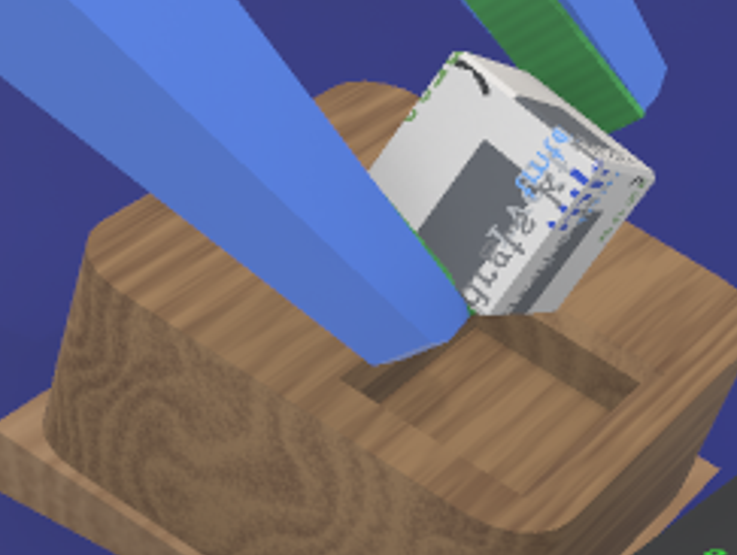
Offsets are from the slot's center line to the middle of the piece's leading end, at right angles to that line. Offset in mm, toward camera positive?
9 mm
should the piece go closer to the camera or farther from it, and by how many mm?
farther from the camera, 9 mm
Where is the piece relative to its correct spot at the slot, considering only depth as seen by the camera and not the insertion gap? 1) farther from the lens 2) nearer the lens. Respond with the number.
2
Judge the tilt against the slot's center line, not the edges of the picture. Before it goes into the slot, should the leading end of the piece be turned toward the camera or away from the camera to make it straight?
away
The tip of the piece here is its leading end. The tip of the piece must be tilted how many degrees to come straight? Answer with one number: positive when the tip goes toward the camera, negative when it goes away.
-23°
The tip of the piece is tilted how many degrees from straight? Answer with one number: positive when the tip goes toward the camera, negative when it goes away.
+23°
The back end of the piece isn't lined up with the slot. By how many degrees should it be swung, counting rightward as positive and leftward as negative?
-15°
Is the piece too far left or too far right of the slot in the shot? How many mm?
Left, 11 mm
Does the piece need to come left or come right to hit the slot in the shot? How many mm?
Right, 11 mm
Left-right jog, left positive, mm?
-11 mm
